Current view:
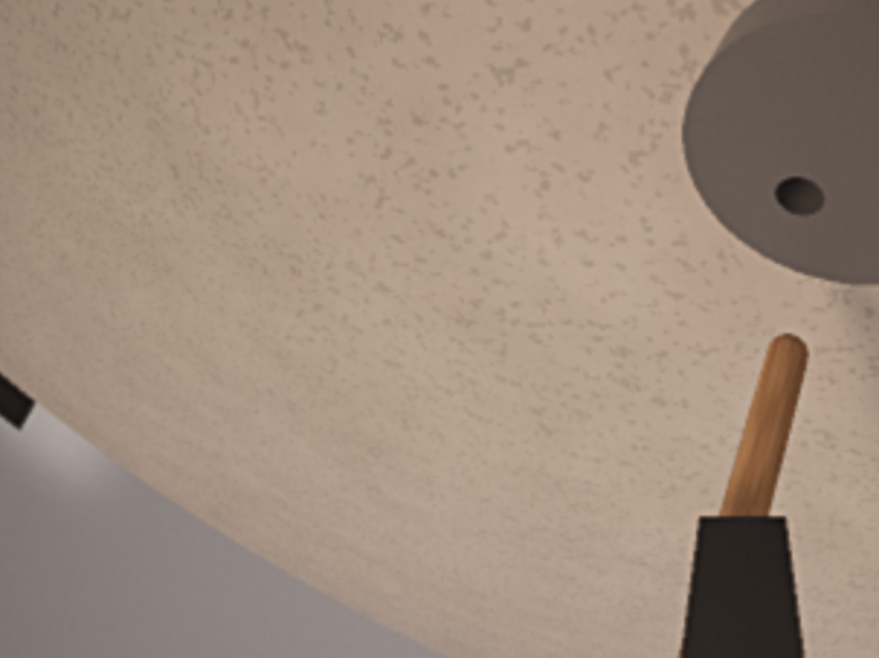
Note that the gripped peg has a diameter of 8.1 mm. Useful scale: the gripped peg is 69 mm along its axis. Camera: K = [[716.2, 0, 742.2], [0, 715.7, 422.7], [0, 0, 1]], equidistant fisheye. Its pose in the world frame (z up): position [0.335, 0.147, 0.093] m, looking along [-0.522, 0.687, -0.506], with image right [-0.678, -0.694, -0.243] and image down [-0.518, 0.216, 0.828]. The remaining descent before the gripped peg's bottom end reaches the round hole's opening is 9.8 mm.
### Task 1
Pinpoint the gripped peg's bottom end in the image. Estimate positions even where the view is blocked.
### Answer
(791, 338)
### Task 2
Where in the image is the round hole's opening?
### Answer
(799, 196)
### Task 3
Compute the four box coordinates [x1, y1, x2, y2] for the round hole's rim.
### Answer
[775, 177, 824, 215]
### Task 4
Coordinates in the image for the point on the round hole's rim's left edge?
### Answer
(775, 190)
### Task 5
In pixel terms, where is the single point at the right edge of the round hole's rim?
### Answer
(824, 203)
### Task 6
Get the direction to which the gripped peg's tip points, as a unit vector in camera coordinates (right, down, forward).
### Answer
[0.24, -0.83, 0.51]
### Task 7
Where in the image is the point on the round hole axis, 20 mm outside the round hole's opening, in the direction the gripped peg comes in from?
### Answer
(775, 276)
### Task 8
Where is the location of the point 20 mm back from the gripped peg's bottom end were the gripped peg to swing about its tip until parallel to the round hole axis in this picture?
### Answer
(768, 424)
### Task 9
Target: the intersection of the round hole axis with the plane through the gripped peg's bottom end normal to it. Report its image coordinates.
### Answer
(788, 233)
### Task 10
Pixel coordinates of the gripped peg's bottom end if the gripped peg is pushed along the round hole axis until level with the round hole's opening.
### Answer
(801, 302)
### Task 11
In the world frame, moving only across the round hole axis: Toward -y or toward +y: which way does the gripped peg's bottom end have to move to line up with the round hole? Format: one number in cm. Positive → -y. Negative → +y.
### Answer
1.78
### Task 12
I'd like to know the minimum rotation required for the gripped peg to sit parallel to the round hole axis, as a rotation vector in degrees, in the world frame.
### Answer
[0, 0, 0]
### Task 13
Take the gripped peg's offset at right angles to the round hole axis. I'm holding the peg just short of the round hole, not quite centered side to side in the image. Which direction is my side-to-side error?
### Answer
Rightward.
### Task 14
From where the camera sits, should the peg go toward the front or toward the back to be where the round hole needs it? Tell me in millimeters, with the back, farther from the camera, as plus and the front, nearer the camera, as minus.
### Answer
-27.1 mm
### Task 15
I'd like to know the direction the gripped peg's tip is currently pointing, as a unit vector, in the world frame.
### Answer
[0.00, 0.00, -1.00]
